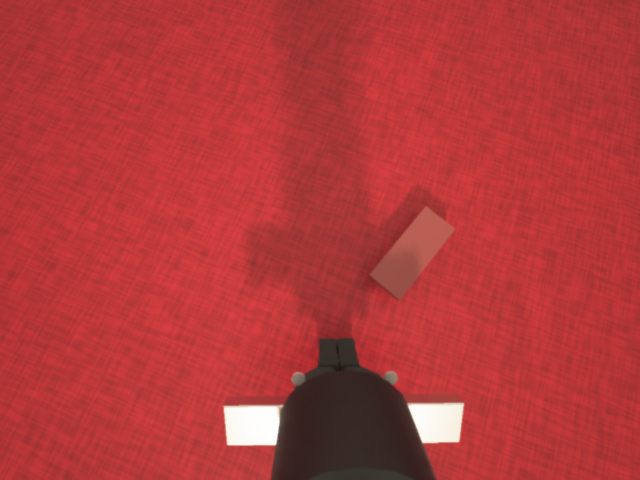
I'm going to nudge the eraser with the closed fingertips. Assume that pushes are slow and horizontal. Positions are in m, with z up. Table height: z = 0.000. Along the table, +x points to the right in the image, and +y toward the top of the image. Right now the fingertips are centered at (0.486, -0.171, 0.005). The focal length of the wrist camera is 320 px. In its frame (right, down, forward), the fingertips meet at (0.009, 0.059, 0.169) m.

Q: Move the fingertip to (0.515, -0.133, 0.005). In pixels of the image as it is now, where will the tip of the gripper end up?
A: (387, 281)

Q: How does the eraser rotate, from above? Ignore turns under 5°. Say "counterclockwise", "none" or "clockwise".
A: none

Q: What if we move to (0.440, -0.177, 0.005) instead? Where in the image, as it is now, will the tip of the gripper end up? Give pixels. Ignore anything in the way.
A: (247, 364)

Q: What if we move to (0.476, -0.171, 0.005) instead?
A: (317, 352)
